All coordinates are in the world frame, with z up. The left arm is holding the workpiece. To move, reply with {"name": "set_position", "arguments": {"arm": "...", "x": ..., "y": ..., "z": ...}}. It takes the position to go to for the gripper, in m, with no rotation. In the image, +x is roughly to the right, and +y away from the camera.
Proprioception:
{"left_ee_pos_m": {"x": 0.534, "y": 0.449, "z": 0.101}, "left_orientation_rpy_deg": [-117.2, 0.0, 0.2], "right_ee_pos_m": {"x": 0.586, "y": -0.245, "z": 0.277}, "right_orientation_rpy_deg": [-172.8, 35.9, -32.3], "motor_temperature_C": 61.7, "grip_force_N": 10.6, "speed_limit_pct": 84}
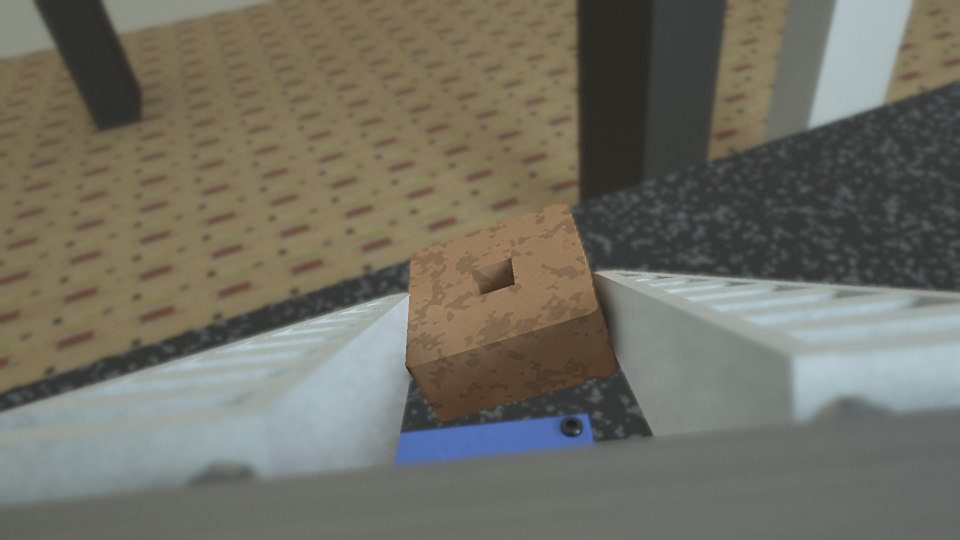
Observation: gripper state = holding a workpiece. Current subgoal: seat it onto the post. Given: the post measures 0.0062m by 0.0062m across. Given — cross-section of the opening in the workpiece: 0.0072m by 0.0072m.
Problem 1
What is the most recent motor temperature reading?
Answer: 61.7 C

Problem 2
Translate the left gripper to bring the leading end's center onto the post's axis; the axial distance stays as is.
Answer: {"name": "set_position", "arguments": {"arm": "left", "x": 0.526, "y": 0.445, "z": 0.101}}

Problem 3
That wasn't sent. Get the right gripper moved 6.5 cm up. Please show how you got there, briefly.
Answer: Now at {"x": 0.586, "y": -0.245, "z": 0.277}
Move by {"x": 0.000, "y": 0.000, "z": 0.065}
x: 0.586 + 0.000 = 0.586
y: -0.245 + 0.000 = -0.245
z: 0.277 + 0.065 = 0.342
=> {"name": "set_position", "arguments": {"arm": "right", "x": 0.586, "y": -0.245, "z": 0.342}}
